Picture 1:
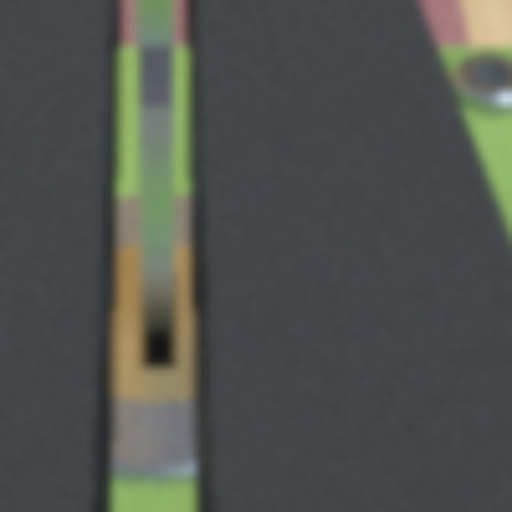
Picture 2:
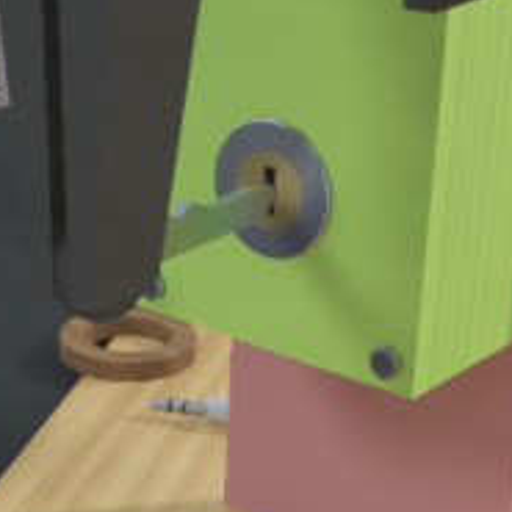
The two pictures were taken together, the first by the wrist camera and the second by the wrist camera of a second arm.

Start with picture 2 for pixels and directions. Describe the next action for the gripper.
It's lined up and straight, so push it straight in.
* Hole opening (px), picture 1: (158, 319)
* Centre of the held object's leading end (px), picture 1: (158, 317)
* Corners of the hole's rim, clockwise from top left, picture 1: (140, 273), (175, 273), (177, 368), (139, 368)
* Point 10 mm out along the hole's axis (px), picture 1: (158, 214)
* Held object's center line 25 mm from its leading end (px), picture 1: (155, 37)
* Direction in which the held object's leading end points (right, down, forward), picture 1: [0.01, 0.84, 0.54]
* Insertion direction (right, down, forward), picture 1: [0.00, 0.84, 0.54]
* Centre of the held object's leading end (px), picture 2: (268, 191)
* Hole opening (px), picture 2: (269, 190)
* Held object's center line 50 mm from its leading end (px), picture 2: (79, 268)
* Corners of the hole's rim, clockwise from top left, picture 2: (264, 165), (276, 168), (273, 215), (262, 212)
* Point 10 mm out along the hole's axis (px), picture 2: (234, 204)
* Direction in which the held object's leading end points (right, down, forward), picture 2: [0.64, -0.35, 0.68]
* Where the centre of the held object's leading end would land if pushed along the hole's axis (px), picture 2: (269, 191)
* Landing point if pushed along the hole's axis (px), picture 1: (158, 319)
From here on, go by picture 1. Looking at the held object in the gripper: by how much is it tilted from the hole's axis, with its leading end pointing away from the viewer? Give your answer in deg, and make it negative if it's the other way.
0
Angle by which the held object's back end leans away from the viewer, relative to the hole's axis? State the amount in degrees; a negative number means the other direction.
0
